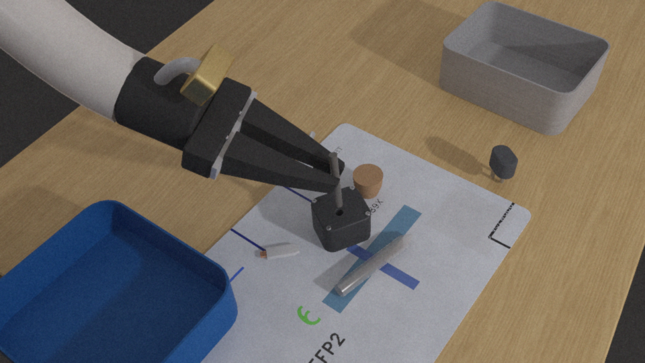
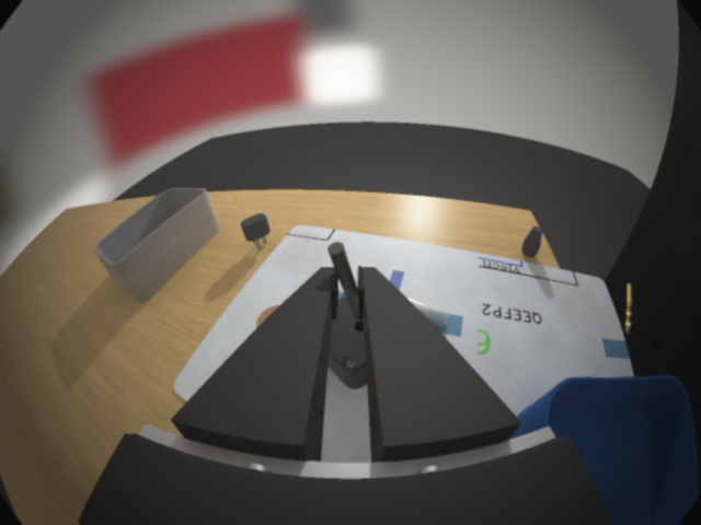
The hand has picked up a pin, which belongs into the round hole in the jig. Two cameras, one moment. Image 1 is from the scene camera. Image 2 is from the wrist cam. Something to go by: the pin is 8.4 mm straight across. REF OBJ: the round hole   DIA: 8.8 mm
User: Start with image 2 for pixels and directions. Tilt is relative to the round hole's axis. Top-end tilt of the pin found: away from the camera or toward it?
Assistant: The top end is tilted 6° toward the camera.
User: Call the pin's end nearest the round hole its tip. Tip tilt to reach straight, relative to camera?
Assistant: 6° toward the camera.
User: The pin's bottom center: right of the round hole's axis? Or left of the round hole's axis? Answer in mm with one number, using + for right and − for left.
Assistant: 0.0
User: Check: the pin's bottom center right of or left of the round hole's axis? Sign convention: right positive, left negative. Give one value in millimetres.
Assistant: 0.0
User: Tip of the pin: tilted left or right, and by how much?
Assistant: Right by 8°
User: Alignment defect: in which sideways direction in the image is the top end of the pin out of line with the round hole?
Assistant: Left
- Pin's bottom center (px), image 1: (338, 204)
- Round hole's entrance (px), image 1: (339, 212)
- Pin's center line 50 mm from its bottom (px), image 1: (334, 167)
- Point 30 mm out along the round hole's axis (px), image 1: (338, 194)
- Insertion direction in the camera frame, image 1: [0.05, 0.66, 0.75]
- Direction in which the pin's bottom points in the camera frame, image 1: [0.10, 0.77, 0.63]
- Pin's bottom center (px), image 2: (359, 316)
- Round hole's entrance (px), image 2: (360, 326)
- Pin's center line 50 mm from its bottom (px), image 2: (343, 269)
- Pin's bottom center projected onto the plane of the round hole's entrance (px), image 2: (360, 326)
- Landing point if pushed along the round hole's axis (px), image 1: (339, 212)
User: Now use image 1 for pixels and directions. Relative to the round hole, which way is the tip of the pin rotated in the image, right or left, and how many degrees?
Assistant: Right, 3 degrees
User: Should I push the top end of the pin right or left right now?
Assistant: Right
